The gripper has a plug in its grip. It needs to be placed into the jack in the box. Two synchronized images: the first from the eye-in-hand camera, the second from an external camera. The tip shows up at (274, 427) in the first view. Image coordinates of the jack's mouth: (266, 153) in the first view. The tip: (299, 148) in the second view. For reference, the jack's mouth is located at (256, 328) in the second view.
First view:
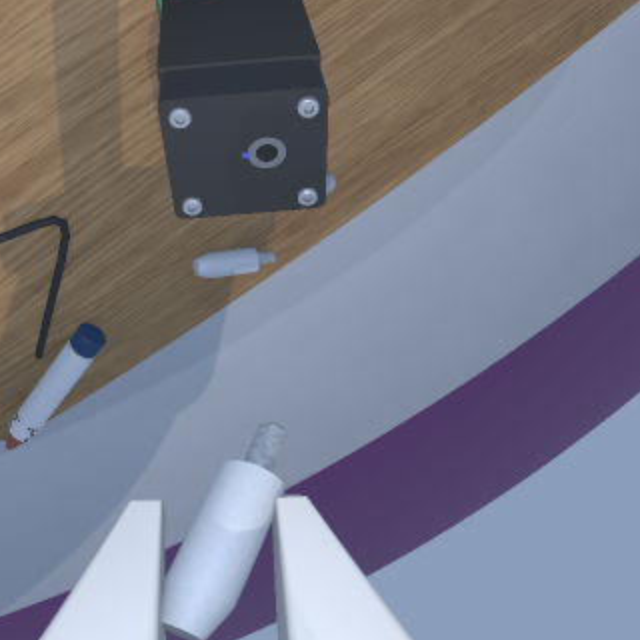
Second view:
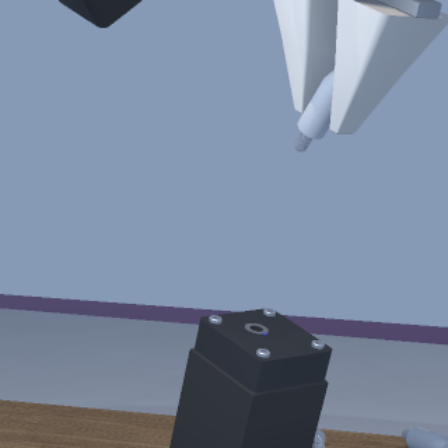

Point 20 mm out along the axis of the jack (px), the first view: (274, 202)
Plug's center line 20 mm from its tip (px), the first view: (232, 522)
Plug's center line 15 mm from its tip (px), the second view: (315, 121)
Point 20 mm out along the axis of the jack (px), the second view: (265, 287)
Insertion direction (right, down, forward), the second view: [-0.17, 0.89, 0.42]
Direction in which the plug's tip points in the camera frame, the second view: [-0.37, 0.62, 0.69]
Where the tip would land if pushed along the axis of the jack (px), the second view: (256, 335)
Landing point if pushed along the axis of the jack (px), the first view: (244, 141)

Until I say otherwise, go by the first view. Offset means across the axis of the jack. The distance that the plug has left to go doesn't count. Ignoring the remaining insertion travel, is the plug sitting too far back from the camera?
No.

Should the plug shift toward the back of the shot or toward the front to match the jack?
Toward the back

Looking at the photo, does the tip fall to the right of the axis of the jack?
No

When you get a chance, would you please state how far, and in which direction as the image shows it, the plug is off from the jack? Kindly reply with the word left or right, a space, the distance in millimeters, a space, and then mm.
left 5.5 mm

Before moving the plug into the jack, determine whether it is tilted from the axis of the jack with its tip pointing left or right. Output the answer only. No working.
Right

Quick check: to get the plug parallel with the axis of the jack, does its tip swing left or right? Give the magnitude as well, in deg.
24° left
